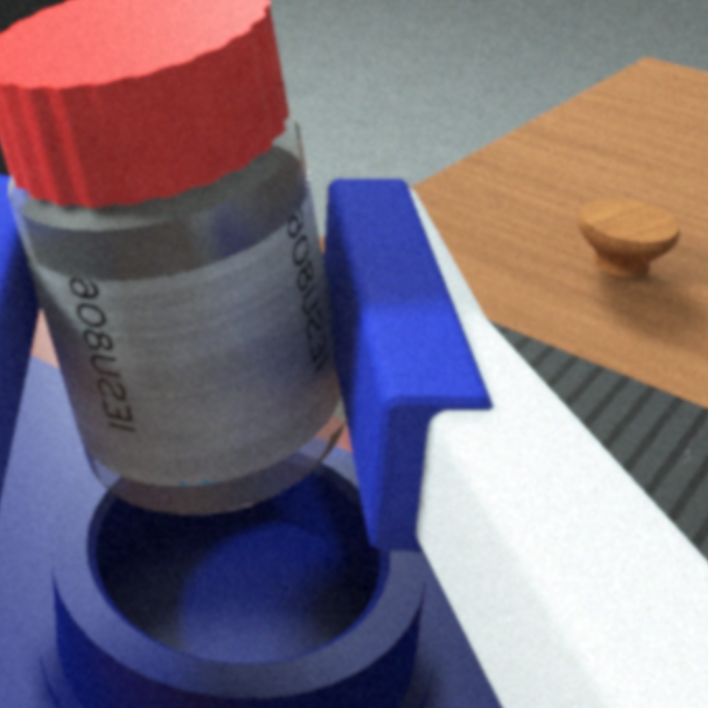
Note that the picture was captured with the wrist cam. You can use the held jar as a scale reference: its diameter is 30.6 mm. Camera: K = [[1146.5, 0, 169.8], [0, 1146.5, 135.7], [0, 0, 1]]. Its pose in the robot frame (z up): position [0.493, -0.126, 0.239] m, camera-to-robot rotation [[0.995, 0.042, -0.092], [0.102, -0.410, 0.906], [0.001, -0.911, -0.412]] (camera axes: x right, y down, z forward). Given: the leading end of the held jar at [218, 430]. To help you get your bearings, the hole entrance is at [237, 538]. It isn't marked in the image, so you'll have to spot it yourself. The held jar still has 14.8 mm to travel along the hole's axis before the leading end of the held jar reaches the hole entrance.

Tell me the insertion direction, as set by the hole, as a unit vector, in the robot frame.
[0.00, 0.00, -1.00]
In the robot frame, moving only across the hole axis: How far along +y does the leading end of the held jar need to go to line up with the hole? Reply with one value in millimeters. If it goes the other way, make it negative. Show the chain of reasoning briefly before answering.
Move right ≈ 2.6 mm, along [1.00, 0.04, 0.00]
Move farther from the camera ≈ -1.4 mm, along [-0.04, 1.00, 0.00]
y: 2.6 × 0.04 + -1.4 × 1.0 = -1.3 mm
So: -1.3
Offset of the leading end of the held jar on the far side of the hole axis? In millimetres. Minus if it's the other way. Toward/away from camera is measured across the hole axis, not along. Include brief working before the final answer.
Lower end at [218, 430], hole at [237, 538]
Gap along the axis ≈ 14.8 mm
Pushed straight in, it lands at [215, 529]
Its miss has a component of 8.4 px farther from the camera
Scale that way ≈ 6.07 px/mm
Offset = 8.4 / 6.07 = 1.4 mm
So: 1.4
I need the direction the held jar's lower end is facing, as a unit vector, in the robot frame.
[0.20, 0.01, -0.98]
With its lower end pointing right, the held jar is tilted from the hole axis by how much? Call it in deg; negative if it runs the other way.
12
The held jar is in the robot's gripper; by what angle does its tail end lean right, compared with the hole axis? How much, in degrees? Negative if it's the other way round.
-12
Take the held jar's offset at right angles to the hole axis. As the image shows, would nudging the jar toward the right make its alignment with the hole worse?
No
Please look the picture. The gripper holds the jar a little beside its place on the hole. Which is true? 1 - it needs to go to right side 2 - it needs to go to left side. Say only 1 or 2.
1
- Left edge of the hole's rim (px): [96, 532]
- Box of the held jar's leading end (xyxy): [106, 361, 332, 513]
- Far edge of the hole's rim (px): [238, 446]
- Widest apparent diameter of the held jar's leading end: 231 px
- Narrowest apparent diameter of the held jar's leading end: 146 px
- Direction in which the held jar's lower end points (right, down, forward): [0.20, 0.90, 0.40]
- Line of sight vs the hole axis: 46°
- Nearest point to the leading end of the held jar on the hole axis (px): [240, 439]
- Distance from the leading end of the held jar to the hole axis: 2.9 mm
